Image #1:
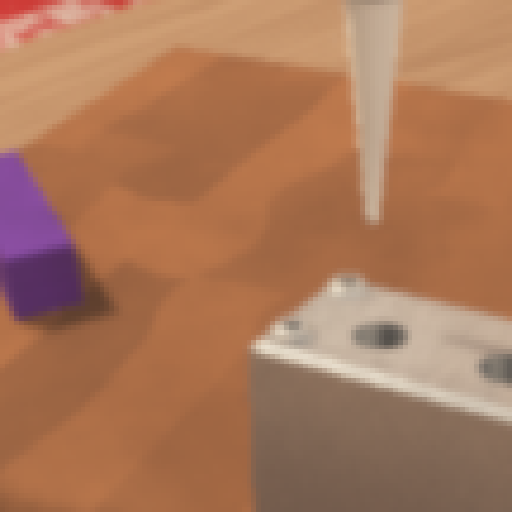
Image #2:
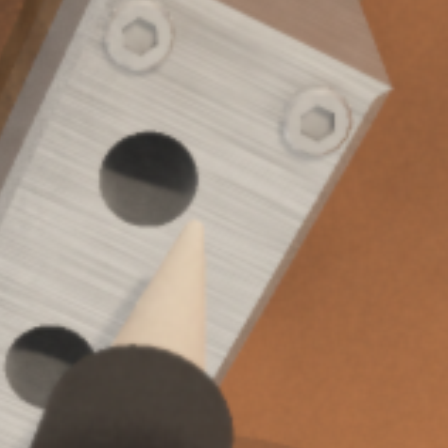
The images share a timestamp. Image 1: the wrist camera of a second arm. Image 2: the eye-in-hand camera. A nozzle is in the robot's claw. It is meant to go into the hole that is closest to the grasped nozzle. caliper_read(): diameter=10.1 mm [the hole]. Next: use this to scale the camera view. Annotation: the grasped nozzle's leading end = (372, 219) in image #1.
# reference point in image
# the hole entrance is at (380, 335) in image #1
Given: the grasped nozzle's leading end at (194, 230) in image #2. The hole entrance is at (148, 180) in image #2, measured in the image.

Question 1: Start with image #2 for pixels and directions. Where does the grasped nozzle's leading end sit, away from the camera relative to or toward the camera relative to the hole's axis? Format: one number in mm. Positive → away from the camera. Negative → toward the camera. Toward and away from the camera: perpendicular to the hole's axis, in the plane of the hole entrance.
-1.8
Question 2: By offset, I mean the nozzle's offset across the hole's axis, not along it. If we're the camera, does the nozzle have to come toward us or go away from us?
away from us
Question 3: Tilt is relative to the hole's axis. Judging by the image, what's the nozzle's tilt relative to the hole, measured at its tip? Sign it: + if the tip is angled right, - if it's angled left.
6°
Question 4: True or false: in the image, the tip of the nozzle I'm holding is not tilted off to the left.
True
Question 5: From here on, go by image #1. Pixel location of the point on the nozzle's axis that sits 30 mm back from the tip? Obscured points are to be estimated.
(373, 50)
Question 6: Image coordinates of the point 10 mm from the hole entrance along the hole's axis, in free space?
(381, 282)
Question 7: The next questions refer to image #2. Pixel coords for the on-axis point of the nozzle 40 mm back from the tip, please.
(140, 422)
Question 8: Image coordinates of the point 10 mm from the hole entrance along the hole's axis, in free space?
(147, 214)
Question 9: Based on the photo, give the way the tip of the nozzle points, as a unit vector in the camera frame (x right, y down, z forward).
[0.16, -0.52, 0.84]
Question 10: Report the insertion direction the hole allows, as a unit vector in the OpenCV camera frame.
[0.06, -0.53, 0.85]
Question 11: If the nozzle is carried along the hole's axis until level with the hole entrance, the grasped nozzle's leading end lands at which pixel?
(191, 162)
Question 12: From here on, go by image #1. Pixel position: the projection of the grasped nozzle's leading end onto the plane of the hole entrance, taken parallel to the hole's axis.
(370, 323)
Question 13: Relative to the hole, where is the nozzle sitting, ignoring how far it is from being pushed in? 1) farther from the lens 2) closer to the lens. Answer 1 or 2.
1
